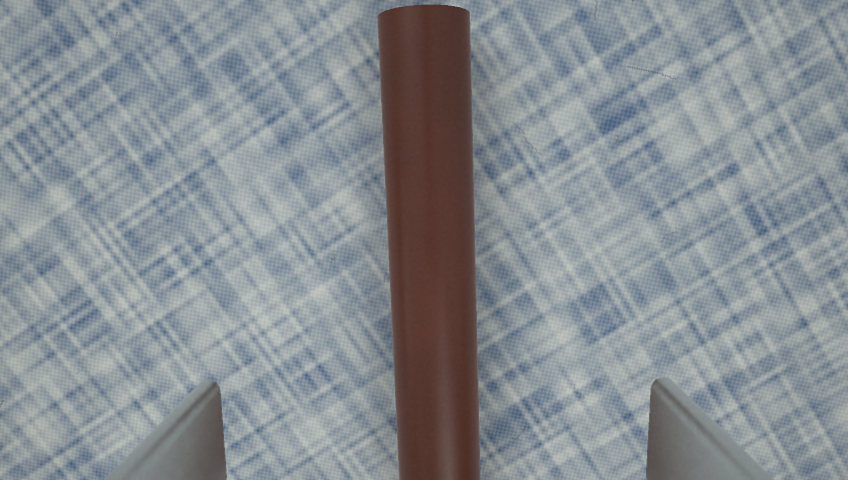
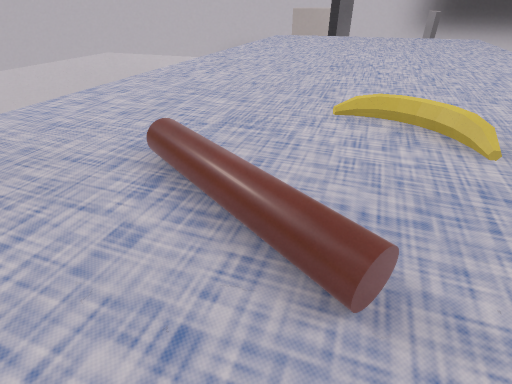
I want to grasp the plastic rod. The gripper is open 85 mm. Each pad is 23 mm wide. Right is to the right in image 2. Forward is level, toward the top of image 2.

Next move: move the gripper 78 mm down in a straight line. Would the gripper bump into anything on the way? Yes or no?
No
